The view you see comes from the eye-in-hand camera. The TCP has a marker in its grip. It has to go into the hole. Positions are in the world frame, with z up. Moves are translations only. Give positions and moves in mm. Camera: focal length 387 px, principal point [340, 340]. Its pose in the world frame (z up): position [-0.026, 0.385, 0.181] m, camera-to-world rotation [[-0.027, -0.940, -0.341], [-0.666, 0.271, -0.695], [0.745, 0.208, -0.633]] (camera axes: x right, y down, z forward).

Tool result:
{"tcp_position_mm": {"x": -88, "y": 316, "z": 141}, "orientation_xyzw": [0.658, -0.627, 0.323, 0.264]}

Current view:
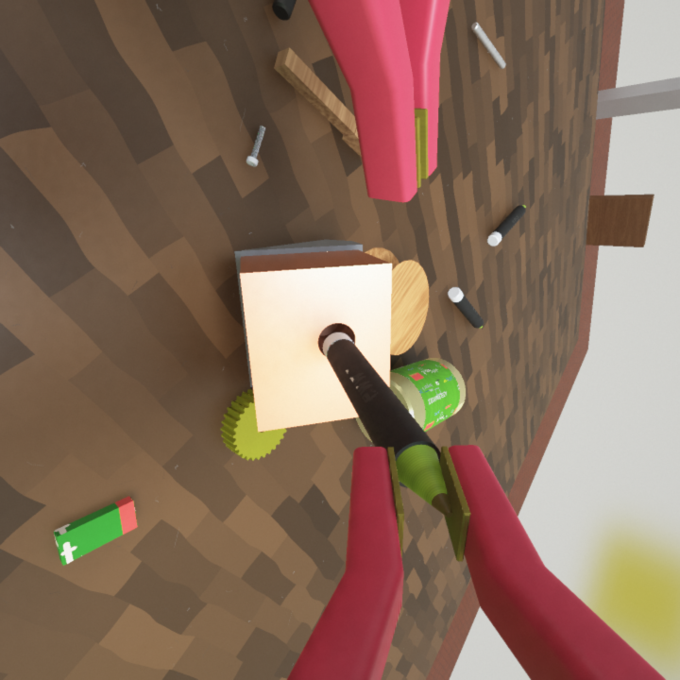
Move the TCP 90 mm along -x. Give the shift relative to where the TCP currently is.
{"x": -90, "y": 0, "z": 0}
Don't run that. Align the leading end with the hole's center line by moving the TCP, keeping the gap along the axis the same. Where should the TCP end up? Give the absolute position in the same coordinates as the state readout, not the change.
{"x": -87, "y": 316, "z": 141}
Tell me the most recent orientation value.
[0.658, -0.627, 0.323, 0.264]
